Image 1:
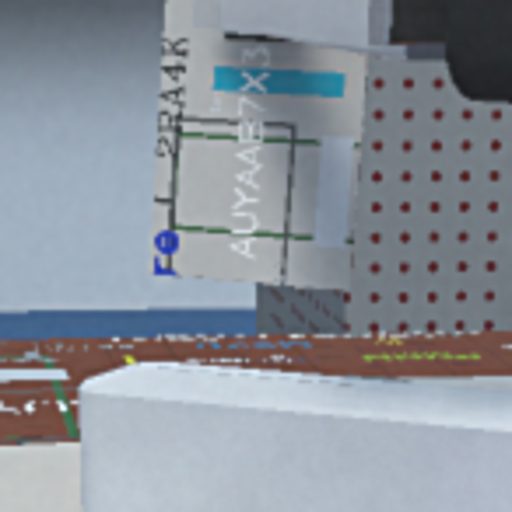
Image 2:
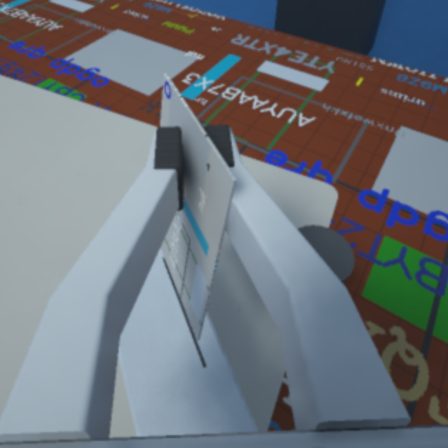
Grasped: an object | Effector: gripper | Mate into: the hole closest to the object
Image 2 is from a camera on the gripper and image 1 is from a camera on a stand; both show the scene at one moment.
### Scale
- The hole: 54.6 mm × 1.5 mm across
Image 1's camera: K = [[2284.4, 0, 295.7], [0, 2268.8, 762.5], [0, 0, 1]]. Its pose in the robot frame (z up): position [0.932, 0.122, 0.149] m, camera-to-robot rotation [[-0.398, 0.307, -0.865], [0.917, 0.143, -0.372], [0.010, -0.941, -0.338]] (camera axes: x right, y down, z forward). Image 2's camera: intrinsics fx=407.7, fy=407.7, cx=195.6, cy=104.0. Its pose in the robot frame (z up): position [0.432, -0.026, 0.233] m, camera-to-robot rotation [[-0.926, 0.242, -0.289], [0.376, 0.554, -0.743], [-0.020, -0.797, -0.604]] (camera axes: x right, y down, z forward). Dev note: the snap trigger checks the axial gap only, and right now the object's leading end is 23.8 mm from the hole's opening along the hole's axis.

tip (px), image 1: [247, 282]
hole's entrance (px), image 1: [255, 376]
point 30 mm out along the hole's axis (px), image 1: [256, 256]
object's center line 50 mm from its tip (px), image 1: [262, 74]
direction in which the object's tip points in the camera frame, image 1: [-0.08, 0.97, 0.23]
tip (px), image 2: [173, 278]
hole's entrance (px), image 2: [182, 306]
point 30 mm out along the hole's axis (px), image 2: [179, 270]
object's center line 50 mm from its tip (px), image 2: [184, 198]
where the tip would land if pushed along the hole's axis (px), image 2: [176, 306]
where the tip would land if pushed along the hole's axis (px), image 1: [247, 377]

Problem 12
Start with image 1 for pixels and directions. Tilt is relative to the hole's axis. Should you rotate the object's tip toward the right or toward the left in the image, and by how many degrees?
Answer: Toward the right, 4°

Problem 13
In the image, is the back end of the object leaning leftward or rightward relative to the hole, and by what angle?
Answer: Rightward, 4°

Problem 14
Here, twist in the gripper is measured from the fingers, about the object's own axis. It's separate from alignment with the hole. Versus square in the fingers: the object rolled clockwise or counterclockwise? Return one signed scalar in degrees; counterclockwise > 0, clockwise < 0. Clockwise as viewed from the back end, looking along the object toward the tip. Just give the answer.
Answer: 22

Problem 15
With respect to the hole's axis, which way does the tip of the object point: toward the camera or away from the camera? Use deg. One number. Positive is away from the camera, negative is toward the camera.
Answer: -7
